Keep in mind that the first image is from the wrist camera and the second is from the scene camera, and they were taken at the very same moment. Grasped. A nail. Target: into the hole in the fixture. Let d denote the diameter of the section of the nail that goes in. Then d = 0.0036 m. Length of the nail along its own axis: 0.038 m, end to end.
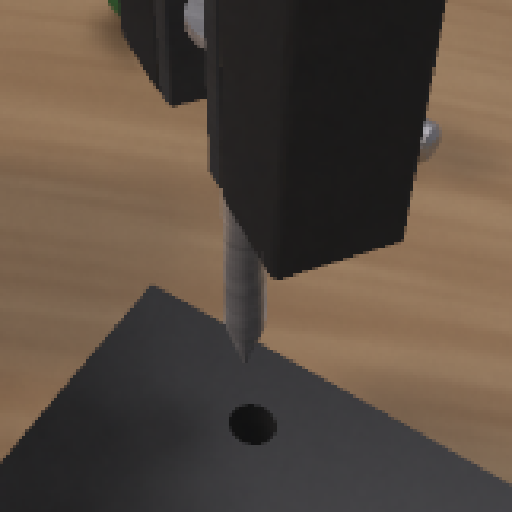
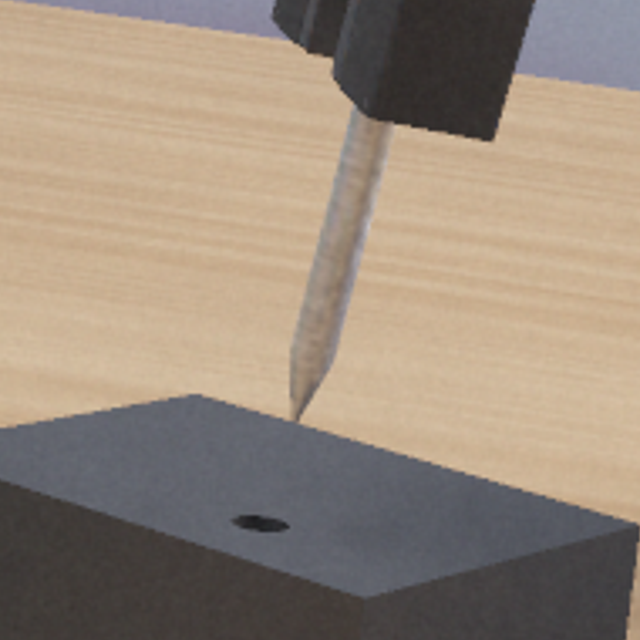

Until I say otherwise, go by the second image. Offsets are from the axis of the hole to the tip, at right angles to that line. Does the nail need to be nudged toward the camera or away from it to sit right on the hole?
Away from it

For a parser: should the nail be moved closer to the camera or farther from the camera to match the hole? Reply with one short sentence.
It should be moved farther from the camera.

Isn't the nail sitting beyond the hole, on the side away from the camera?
No

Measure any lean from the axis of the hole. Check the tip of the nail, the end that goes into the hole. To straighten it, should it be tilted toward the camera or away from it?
Toward the camera

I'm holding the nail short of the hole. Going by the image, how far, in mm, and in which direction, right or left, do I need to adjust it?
2 mm, left

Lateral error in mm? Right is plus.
2 mm

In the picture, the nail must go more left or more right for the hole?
More left

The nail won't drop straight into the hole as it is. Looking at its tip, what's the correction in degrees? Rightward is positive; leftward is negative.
+8°

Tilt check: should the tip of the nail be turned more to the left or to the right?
right
